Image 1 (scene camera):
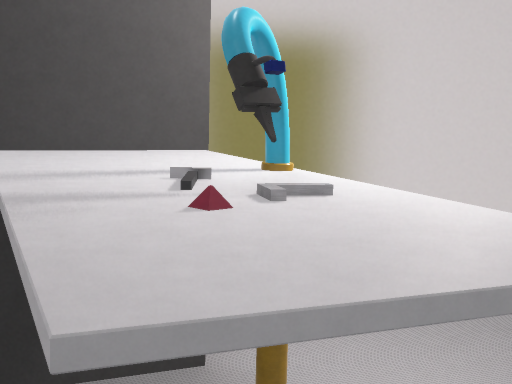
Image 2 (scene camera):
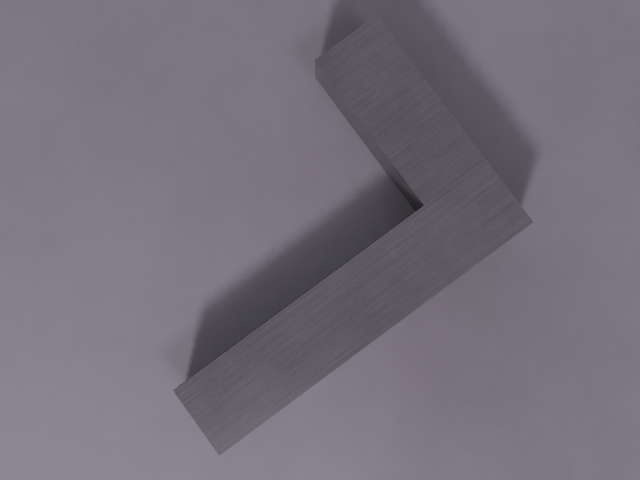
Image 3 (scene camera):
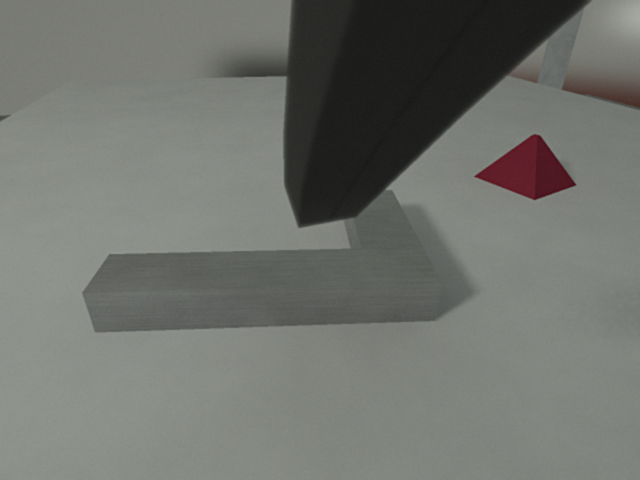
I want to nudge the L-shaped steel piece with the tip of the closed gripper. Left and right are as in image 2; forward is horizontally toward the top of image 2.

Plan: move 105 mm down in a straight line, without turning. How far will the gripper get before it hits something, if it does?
About 98 mm
